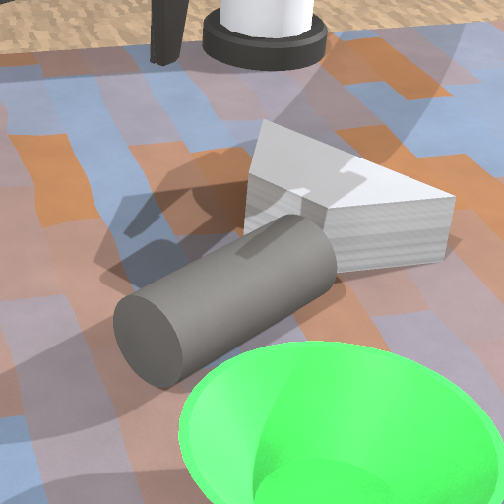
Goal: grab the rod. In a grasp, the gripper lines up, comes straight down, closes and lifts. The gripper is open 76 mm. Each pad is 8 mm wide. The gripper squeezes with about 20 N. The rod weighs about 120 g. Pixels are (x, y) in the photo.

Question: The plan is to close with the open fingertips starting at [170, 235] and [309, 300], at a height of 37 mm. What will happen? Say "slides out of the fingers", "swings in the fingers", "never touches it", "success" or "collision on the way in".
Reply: slides out of the fingers
